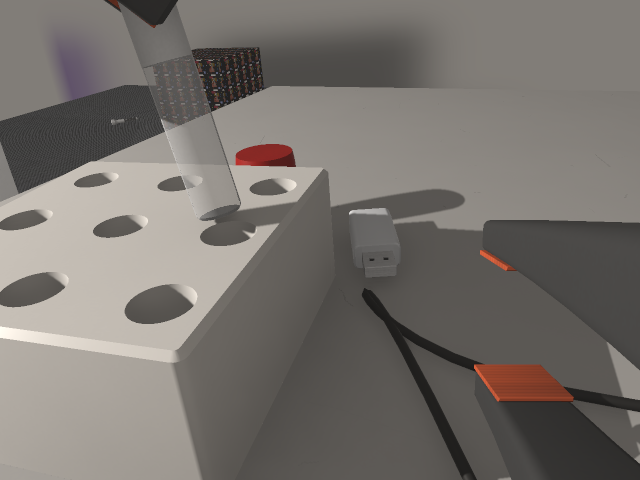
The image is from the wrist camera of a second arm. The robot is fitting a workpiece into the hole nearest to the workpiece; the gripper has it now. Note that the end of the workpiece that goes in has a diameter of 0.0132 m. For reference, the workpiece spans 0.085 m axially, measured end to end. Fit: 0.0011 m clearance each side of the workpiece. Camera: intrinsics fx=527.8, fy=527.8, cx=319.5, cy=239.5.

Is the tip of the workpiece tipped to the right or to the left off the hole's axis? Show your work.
Tip at [219, 212]
30 mm back along its center line: [183, 107]
If it were straight, that would be at [201, 106]
The difference has a component of 18.4 px to the left
At about 3.92 px/mm, that's 18.4 / 3.92 = 4.7 mm
Its upper end leans asin(4.7 / 30) = 9° that way, so its tip points to the right
So: Right
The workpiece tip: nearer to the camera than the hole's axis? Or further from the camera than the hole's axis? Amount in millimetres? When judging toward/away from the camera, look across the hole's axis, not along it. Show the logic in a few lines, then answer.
Tip at [219, 212], hole at [228, 232]
Gap along the axis ≈ 2.8 mm
Pushed straight in, it lands at [221, 221]
Its miss has a component of 12.3 px further from the camera
Scale that way ≈ 1.47 px/mm
Offset = 12.3 / 1.47 = 8.4 mm
So: 8.4 mm further
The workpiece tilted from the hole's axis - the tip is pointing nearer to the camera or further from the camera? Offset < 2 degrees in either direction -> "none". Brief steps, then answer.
If it were straight, the workpiece would be seen about 67° from end-on
It's seen about 76° from end-on
Its upper end leans 76 - 67 = 9° further from the camera, so its tip points nearer to the camera
So: Nearer
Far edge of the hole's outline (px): [226, 221]
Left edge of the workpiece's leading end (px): [199, 219]
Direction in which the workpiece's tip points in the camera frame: [0.25, 0.90, 0.34]
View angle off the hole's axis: 65 degrees
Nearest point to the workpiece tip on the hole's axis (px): [227, 223]
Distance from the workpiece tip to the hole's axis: 8.5 mm
